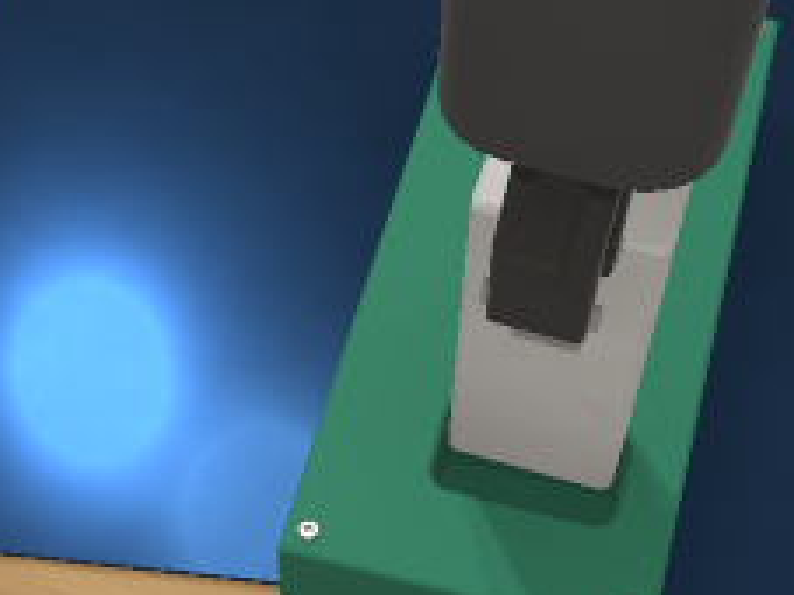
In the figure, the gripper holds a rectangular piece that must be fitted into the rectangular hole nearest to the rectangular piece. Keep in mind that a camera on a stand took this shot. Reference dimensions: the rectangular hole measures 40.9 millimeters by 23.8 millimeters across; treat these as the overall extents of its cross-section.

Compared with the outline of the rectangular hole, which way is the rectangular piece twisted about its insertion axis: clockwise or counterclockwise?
It's twisted clockwise.
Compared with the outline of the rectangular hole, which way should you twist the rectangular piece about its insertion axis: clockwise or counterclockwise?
Twist it counterclockwise.
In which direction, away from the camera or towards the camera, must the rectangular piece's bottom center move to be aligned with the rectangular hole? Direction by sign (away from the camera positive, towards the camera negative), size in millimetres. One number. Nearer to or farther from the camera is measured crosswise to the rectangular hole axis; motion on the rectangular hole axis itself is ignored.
-6
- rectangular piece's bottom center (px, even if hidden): (537,434)
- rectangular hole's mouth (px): (530,459)
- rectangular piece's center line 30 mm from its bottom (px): (551,360)
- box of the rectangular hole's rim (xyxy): [427, 394, 632, 527]
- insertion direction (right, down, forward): [0.02, 0.51, 0.86]
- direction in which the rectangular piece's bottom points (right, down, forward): [0.02, 0.51, 0.86]
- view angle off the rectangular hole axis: 31°
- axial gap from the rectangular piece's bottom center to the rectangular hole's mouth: 0 mm
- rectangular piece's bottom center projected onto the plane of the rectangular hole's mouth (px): (537,435)
